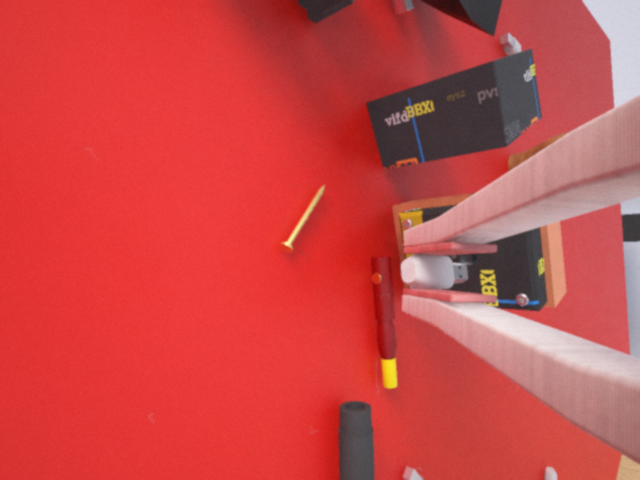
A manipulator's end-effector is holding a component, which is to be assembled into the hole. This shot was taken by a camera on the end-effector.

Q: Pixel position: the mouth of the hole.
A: (468, 256)
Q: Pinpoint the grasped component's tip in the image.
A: (459, 273)
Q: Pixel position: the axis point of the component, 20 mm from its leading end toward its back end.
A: (431, 272)
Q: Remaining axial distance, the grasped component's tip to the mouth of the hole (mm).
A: 13.2 mm
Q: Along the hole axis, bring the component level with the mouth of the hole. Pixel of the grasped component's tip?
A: (471, 265)
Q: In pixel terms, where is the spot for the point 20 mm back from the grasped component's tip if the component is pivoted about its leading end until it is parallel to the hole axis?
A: (438, 287)
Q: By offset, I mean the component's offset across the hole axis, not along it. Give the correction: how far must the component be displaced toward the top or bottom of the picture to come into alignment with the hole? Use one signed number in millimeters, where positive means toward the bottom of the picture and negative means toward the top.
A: -3.8 mm
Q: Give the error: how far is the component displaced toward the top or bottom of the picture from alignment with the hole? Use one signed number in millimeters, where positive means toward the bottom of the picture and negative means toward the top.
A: +3.8 mm
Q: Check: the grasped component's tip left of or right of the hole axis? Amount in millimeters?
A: 2.1 mm right
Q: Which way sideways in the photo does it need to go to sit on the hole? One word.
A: left
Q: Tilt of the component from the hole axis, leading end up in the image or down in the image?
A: down
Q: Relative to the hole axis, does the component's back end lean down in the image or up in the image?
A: up
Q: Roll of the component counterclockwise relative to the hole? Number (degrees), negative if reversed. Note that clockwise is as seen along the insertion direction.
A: 8
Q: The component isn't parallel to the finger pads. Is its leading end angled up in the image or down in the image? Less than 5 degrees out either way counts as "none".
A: none
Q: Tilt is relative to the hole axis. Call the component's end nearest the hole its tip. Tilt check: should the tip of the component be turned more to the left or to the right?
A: left
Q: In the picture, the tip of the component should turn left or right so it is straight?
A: left
